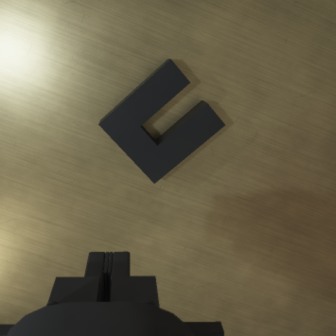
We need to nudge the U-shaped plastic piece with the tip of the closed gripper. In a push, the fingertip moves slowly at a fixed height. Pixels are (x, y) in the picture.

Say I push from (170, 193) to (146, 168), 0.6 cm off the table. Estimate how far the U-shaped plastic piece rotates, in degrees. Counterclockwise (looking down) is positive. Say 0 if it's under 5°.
-18
